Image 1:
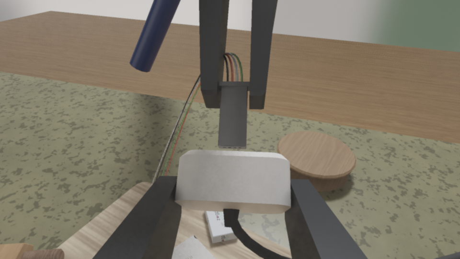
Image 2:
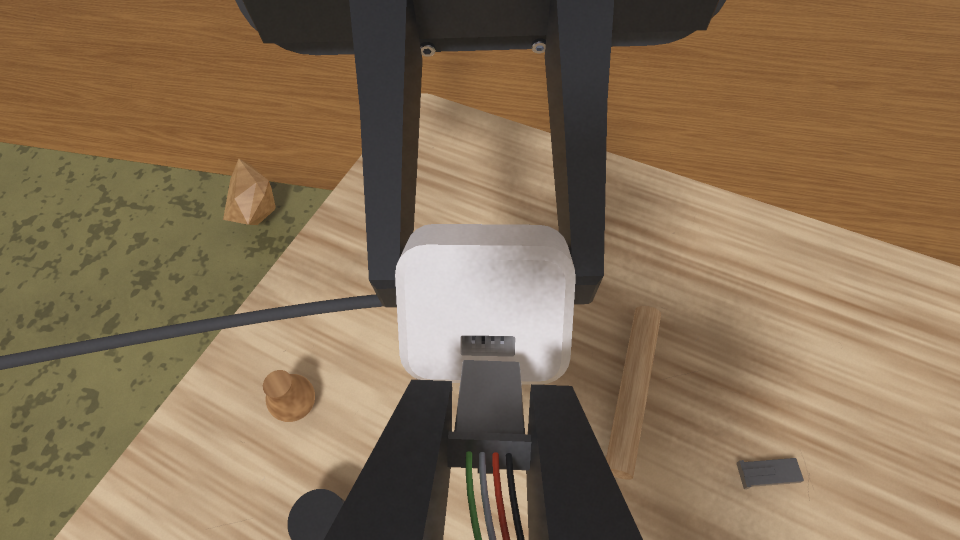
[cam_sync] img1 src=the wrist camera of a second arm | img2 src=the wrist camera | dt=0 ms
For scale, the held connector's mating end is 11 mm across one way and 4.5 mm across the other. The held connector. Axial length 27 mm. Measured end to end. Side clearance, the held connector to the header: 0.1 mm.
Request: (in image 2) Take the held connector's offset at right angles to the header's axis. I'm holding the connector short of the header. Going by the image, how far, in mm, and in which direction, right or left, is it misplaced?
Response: 1 mm, right

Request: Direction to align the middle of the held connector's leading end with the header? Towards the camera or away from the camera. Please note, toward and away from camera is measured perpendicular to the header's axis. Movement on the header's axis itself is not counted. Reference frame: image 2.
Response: towards

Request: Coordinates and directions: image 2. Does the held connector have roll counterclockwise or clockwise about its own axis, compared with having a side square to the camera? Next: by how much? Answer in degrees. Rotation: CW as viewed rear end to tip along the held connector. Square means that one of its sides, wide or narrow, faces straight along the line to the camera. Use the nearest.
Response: 1° clockwise

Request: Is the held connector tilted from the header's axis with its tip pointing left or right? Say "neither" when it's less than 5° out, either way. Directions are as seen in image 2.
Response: neither

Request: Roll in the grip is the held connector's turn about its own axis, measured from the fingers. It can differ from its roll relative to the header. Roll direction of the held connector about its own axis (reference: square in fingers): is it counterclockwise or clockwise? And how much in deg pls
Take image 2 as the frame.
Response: 0°

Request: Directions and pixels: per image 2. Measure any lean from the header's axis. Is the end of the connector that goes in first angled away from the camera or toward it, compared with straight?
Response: away
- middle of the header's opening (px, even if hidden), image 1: (233, 165)
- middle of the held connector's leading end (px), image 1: (232, 147)
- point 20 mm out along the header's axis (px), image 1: (235, 117)
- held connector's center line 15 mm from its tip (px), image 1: (233, 111)
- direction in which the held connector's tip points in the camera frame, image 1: [-0.04, 0.95, -0.30]
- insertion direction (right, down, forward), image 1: [-0.05, 0.93, -0.36]
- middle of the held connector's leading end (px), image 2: (490, 370)
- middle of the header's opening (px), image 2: (487, 345)
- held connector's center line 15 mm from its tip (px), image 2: (490, 411)
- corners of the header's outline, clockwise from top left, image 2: (460, 335), (515, 336), (514, 356), (460, 355)
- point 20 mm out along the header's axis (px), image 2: (484, 401)
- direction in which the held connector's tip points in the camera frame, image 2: [0.04, -0.30, 0.95]
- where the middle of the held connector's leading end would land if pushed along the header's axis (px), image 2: (491, 351)
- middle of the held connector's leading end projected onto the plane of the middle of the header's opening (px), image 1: (231, 166)
